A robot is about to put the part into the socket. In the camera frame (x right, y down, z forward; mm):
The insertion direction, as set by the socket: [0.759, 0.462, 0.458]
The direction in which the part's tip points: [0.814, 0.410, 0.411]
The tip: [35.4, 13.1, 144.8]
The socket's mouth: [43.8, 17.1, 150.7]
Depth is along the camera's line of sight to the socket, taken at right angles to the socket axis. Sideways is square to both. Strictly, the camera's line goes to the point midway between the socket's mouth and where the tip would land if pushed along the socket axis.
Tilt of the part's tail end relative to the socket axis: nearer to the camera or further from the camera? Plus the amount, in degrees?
Further, 2.7°

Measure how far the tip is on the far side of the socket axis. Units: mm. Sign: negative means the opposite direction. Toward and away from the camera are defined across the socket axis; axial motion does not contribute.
-1.1

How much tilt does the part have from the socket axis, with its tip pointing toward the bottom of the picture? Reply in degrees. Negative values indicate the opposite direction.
-4.4

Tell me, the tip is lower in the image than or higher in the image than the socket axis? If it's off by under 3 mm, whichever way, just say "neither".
neither
